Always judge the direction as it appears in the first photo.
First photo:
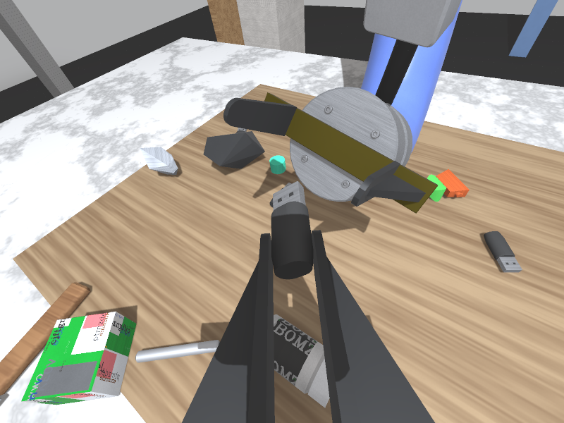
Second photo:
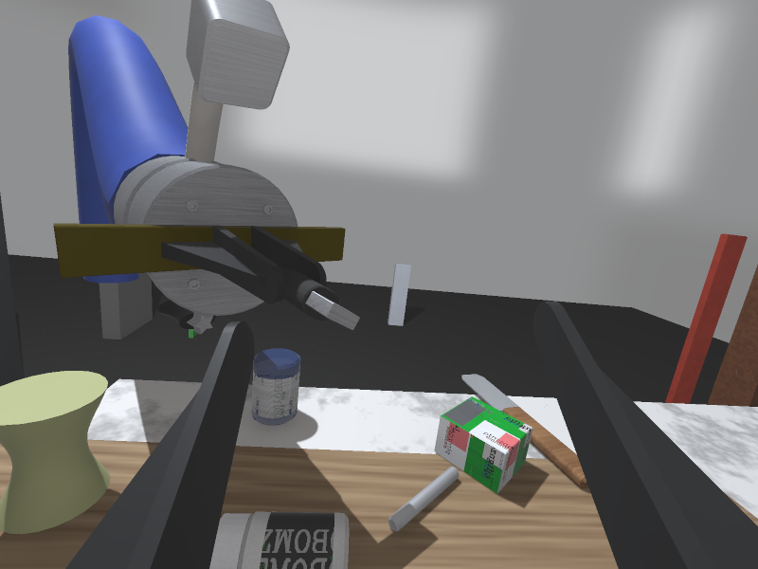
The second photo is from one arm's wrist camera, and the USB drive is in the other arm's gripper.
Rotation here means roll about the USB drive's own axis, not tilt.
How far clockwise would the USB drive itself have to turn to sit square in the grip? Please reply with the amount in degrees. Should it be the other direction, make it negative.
30.6
